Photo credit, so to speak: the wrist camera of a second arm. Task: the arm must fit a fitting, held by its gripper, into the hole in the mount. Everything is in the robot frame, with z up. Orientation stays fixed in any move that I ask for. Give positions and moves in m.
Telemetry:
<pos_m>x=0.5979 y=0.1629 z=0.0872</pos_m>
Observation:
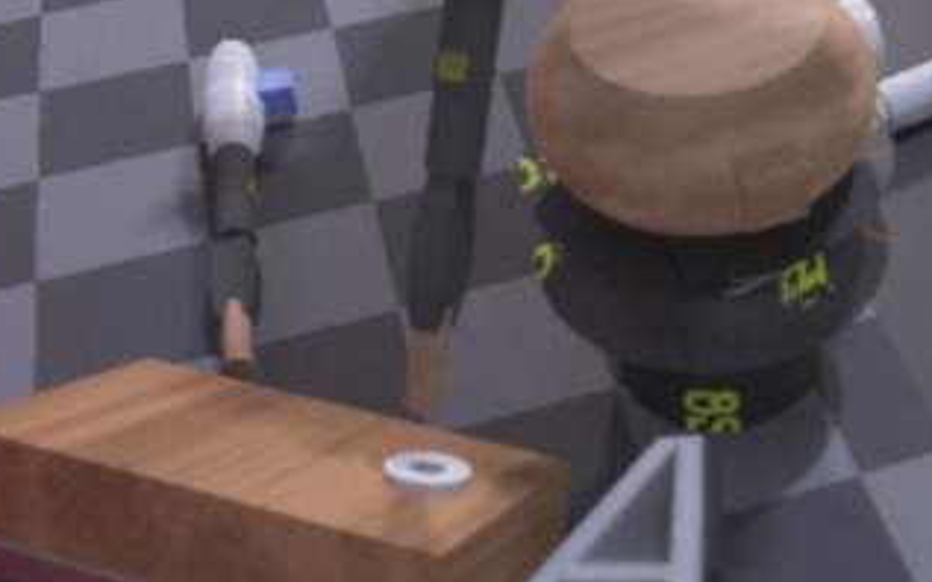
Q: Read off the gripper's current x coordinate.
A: 0.5979 m
